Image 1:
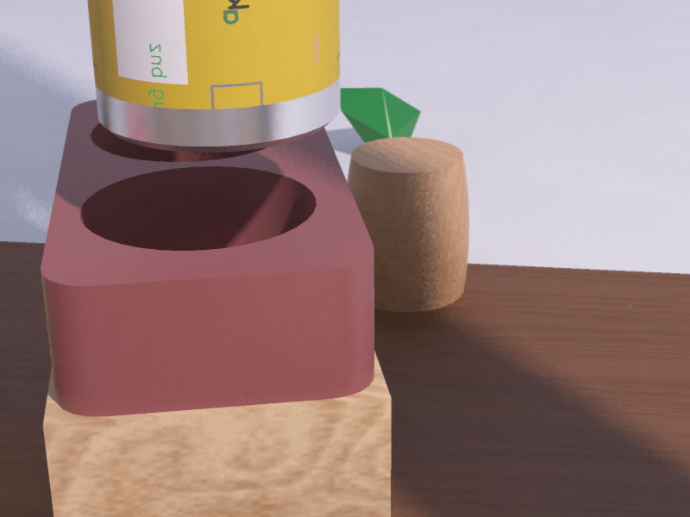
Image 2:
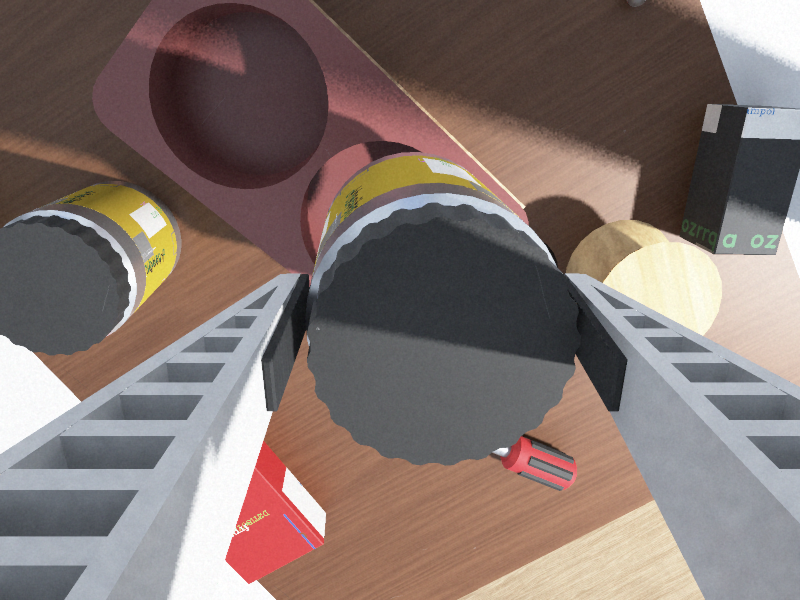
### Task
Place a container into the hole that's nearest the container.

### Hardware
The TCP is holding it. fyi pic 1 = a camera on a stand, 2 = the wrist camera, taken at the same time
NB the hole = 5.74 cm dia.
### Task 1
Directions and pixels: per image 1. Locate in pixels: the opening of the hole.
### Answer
(199, 205)
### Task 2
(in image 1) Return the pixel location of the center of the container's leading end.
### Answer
(220, 116)
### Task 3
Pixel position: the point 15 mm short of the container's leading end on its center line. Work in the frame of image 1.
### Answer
(217, 53)
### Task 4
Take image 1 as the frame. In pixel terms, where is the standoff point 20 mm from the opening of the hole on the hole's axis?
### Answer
(194, 126)
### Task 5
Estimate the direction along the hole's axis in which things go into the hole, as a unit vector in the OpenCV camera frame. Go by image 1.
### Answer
[0.01, 0.92, 0.40]
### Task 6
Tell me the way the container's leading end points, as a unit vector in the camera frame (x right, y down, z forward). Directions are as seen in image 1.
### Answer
[0.01, 0.92, 0.40]
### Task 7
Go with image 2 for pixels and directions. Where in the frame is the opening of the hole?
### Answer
(381, 223)
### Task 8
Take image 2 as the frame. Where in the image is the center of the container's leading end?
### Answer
(411, 240)
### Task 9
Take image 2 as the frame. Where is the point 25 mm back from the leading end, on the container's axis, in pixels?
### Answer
(418, 264)
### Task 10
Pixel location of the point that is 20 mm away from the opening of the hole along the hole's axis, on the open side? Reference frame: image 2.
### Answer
(383, 238)
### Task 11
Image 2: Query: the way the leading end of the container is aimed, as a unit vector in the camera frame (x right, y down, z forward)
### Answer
[-0.07, -0.37, 0.93]
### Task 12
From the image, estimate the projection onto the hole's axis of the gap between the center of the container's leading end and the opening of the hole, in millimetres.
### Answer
24
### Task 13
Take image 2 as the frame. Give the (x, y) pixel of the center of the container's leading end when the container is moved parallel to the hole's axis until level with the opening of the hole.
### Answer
(406, 222)
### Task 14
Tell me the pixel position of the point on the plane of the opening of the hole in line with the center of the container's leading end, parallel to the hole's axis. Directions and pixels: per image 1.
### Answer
(225, 212)
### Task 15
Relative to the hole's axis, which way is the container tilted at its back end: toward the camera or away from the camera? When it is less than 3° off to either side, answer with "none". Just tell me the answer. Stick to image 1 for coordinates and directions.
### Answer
none
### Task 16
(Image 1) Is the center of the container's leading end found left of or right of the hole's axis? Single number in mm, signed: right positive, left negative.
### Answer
6
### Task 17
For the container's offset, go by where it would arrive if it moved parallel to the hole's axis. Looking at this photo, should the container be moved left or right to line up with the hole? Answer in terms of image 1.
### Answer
It should be moved left.
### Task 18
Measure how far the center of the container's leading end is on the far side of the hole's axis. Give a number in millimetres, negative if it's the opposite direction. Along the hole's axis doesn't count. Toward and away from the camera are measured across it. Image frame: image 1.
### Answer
-6
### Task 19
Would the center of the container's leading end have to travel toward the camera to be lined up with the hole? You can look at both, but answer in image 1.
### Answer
No
